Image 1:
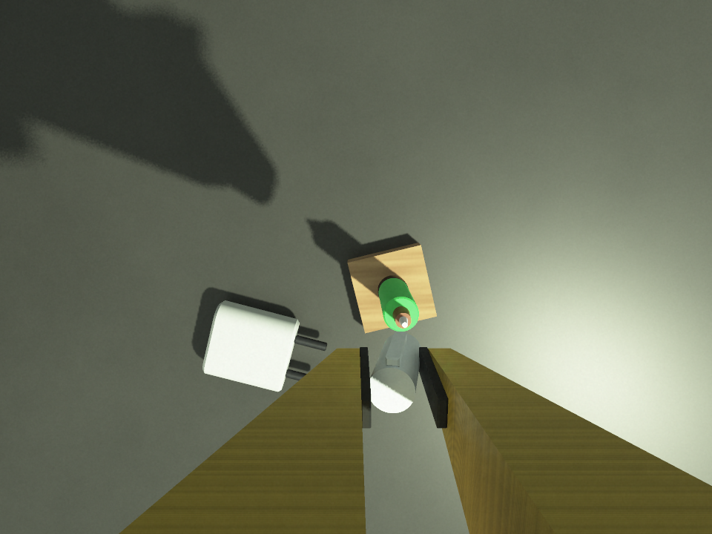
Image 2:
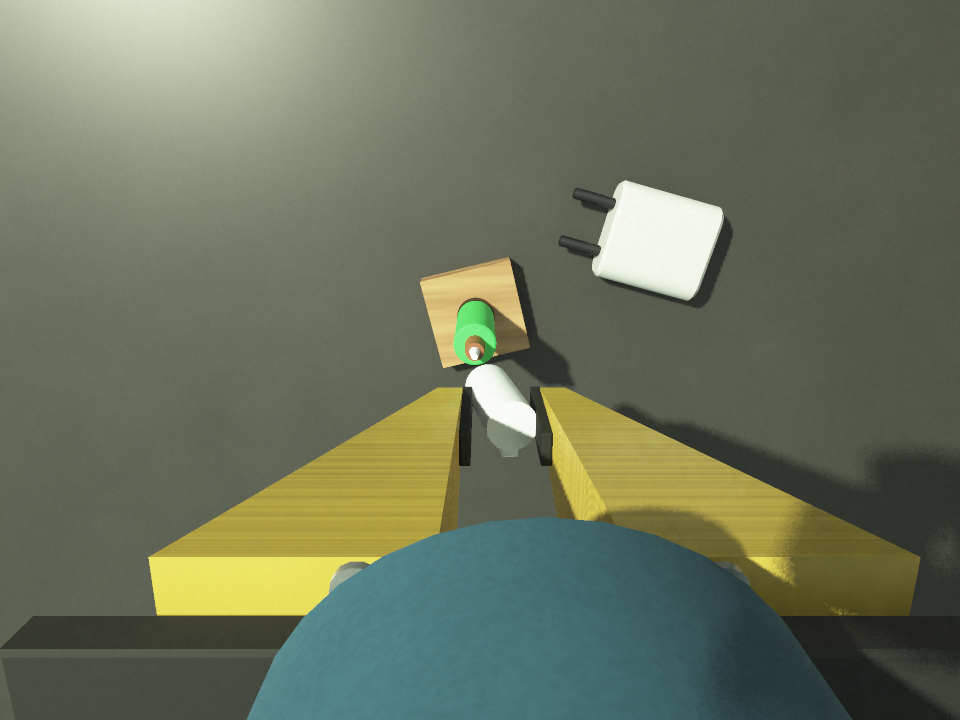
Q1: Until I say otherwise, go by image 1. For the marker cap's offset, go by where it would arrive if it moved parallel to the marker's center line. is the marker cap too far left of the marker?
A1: yes
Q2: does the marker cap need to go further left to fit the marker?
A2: no
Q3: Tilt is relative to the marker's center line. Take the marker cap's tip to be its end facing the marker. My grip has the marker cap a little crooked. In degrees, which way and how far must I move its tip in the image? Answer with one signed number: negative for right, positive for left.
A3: 10°
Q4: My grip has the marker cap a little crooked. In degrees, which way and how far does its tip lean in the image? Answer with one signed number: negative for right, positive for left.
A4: -10°
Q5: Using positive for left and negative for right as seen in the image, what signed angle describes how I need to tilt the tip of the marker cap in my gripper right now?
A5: 10°
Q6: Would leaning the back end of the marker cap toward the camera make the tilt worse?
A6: Yes
